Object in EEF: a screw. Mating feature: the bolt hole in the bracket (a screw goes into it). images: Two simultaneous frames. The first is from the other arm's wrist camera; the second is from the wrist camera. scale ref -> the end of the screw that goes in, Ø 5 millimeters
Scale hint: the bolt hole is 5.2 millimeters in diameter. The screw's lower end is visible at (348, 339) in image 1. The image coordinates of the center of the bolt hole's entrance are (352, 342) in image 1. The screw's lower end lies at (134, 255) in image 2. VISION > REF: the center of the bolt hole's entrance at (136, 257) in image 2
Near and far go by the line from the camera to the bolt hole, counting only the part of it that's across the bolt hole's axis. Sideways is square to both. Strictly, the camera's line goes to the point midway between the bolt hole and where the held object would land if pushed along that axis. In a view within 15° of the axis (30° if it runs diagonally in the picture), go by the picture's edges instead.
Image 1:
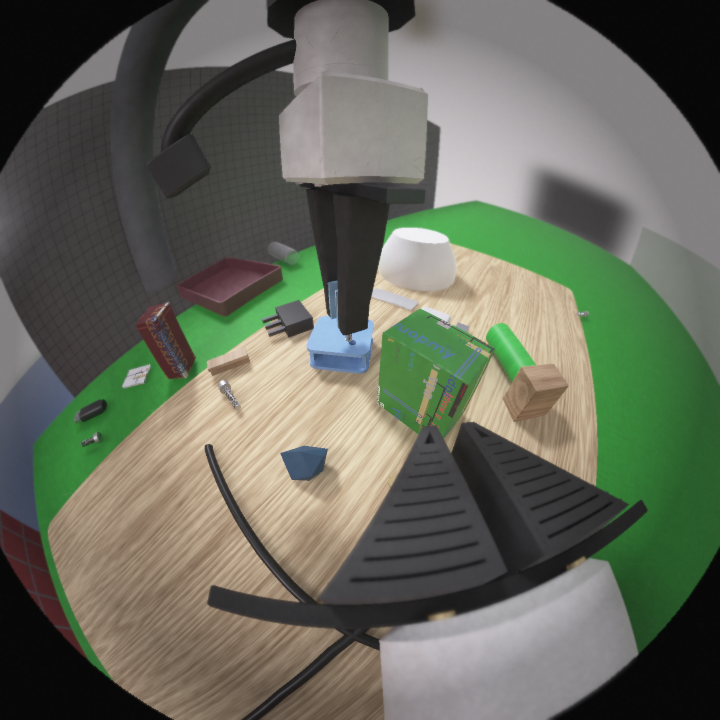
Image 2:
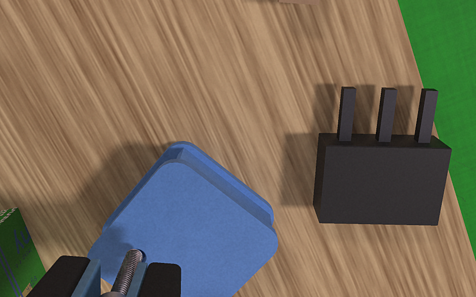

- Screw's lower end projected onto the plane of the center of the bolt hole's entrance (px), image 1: (349, 343)
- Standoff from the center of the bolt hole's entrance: 3 mm
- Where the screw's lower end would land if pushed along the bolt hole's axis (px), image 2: (136, 249)
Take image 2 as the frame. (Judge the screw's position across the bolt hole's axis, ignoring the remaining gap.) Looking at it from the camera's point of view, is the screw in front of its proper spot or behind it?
front
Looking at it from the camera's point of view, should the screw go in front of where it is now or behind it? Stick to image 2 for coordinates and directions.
behind
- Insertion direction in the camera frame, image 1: [0.00, 0.72, 0.70]
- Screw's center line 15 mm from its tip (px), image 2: (122, 286)
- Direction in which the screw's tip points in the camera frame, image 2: [0.00, -0.33, 0.94]
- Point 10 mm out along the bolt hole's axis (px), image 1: (352, 331)
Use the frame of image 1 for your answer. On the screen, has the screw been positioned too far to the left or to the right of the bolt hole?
It has been positioned too far to the left.
